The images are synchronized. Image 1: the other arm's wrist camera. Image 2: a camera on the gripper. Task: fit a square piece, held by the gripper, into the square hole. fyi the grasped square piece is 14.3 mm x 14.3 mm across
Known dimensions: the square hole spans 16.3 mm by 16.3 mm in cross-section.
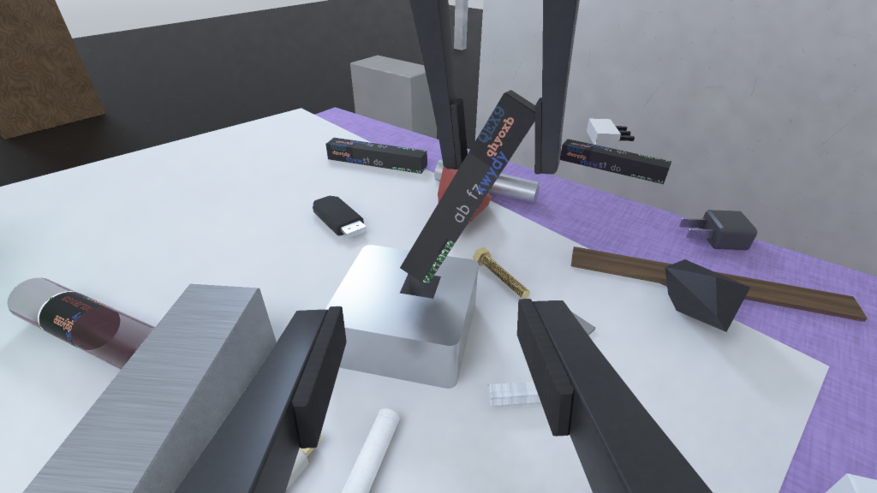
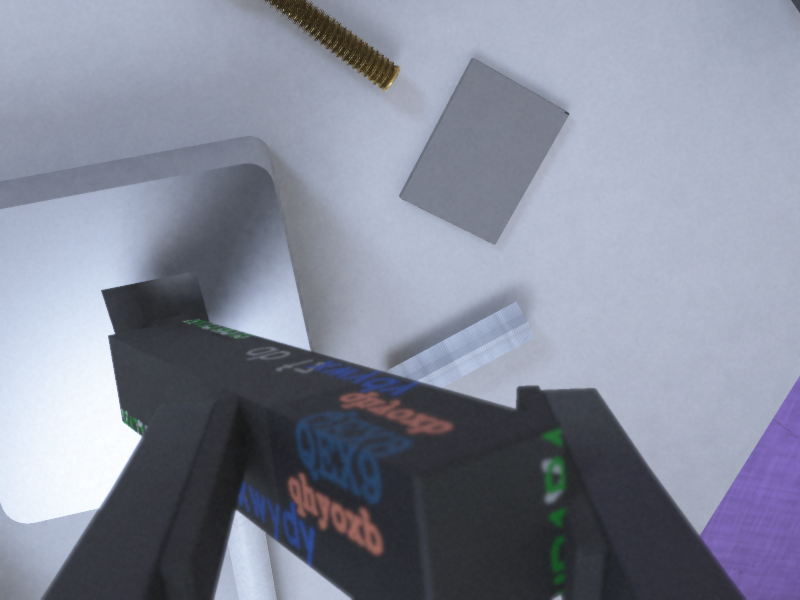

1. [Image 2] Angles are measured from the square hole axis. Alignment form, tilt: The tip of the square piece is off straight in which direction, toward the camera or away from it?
The tip is off straight by 21° away from the camera.

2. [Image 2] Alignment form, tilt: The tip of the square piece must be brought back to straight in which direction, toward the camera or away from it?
The tip must be brought back 21° toward the camera.

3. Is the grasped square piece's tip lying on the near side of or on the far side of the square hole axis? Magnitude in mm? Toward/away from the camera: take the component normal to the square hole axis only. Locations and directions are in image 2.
far side, 3 mm

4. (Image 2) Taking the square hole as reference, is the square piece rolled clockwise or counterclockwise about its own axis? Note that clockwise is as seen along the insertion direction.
clockwise

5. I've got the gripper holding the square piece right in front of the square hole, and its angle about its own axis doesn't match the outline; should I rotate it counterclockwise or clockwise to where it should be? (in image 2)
Rotate it 8° counterclockwise.

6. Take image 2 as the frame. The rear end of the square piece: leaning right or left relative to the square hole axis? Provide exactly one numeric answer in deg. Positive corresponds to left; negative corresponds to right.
-18

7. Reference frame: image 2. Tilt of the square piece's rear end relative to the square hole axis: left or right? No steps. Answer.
right
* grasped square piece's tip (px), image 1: (418, 270)
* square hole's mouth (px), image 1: (420, 284)
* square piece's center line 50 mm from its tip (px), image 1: (473, 181)
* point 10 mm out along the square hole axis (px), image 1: (420, 268)
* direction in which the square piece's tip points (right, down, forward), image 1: [-0.47, 0.74, 0.48]
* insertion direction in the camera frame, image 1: [-0.01, 0.80, 0.60]
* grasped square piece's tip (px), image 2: (158, 368)
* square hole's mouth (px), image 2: (161, 323)
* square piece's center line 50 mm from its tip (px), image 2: (292, 434)
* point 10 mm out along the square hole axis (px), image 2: (154, 345)
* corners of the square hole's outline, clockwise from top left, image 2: (100, 290), (195, 271), (218, 354), (127, 373)
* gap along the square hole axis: 12 mm
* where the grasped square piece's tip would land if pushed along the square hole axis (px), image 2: (165, 340)
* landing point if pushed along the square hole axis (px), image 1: (418, 289)

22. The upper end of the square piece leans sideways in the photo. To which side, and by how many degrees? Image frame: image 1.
Right, 28°
